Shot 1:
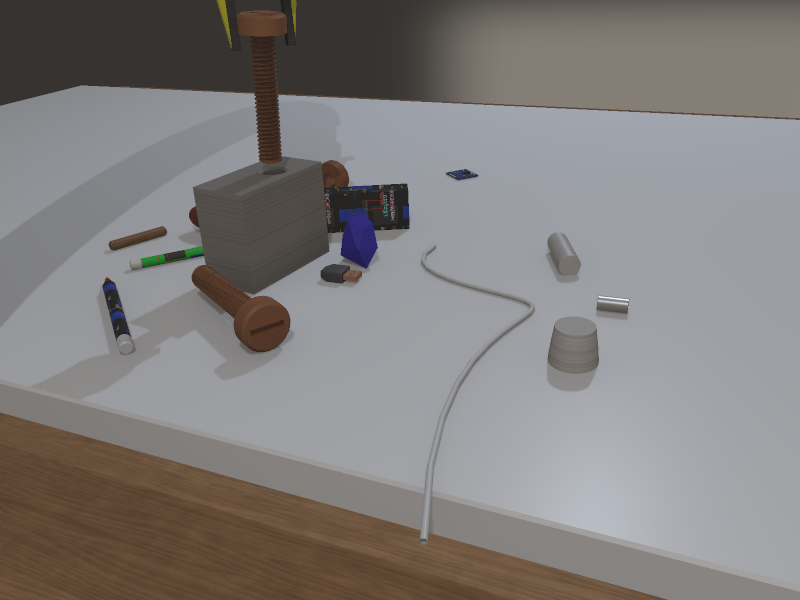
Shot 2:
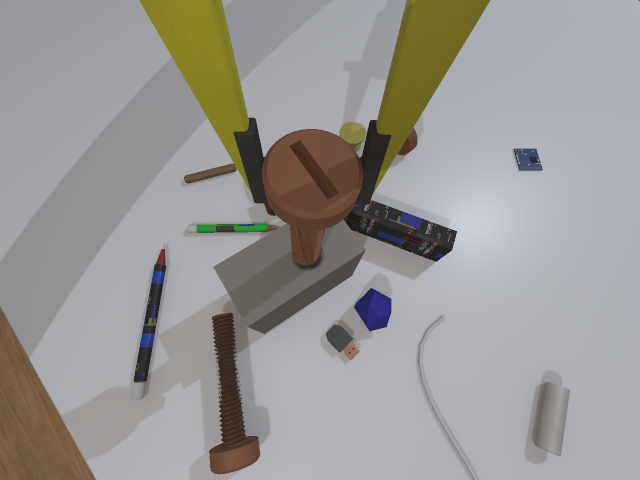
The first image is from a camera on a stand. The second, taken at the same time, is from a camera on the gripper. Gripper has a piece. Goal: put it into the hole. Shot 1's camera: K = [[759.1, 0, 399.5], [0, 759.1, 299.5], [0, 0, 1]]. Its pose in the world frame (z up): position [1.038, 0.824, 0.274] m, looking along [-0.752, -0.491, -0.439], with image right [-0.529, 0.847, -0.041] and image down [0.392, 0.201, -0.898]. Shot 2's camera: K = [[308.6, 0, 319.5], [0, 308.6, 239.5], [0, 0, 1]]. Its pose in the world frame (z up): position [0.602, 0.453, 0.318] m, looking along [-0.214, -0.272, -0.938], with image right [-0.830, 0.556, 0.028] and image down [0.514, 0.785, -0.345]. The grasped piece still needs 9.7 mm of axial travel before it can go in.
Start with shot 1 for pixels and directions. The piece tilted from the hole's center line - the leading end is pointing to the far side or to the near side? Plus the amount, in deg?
2° to the far side
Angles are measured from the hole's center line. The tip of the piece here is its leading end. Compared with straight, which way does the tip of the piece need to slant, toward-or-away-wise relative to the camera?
Toward the camera
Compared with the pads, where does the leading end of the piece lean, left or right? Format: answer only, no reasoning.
left
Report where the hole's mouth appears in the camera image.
(273, 170)
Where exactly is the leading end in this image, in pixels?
(270, 160)
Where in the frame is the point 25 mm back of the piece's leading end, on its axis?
(268, 130)
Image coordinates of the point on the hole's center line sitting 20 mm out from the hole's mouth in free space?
(271, 147)
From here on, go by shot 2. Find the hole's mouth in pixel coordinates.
(308, 255)
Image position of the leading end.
(305, 252)
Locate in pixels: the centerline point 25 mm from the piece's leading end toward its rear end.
(306, 242)
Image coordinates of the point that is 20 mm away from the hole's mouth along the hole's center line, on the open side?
(307, 246)
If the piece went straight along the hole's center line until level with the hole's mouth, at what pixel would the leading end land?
(305, 256)
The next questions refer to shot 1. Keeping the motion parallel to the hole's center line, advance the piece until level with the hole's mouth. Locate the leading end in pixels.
(271, 171)
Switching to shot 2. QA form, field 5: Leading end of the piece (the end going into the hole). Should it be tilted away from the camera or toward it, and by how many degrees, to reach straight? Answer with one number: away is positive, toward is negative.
-3°
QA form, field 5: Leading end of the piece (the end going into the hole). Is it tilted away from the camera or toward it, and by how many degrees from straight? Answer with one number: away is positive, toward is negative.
3°
